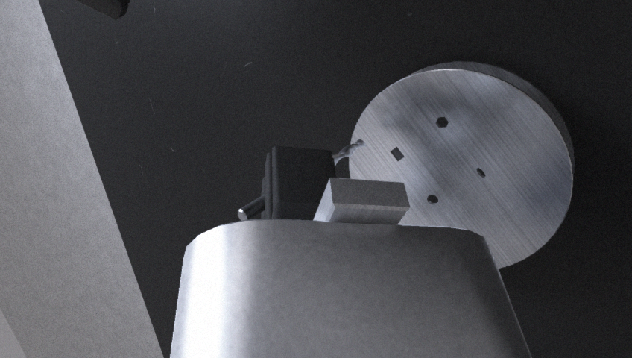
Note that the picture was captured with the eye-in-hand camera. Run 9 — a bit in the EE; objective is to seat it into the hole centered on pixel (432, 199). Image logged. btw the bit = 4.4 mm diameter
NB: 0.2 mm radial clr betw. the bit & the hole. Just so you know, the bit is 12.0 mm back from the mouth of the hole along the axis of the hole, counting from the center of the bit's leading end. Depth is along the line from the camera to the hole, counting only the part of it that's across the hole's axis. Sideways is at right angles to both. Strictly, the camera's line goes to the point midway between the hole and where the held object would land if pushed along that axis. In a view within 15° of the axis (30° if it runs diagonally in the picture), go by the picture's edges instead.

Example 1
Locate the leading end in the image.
(362, 142)

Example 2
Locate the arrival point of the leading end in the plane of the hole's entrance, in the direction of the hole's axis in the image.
(374, 134)

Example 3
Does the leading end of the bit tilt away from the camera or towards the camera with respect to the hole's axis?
Towards
